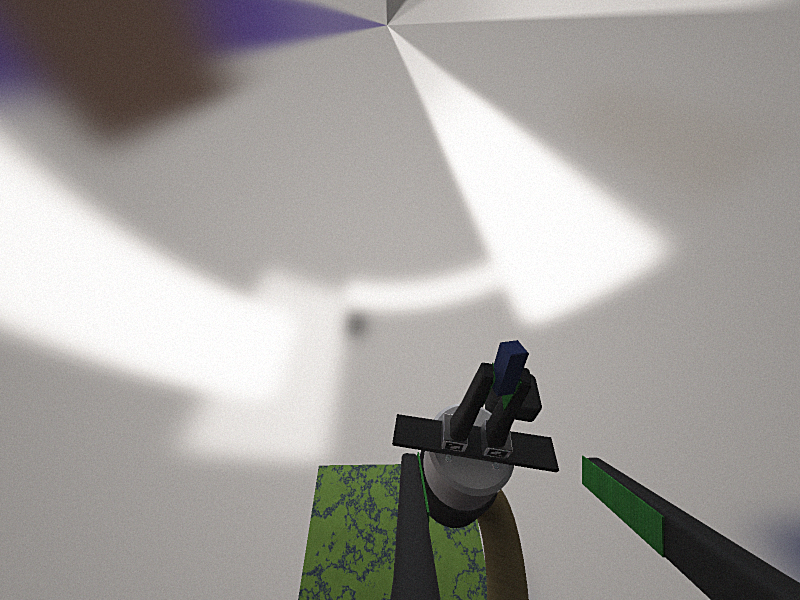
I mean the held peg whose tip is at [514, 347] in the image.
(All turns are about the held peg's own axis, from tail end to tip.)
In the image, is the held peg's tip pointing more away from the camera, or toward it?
toward
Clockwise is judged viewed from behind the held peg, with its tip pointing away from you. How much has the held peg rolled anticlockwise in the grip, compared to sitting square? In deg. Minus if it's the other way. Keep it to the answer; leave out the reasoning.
-20
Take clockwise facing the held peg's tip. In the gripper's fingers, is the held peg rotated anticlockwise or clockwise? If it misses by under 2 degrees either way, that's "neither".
anticlockwise
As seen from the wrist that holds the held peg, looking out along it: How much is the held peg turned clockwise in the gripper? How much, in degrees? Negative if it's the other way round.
+20
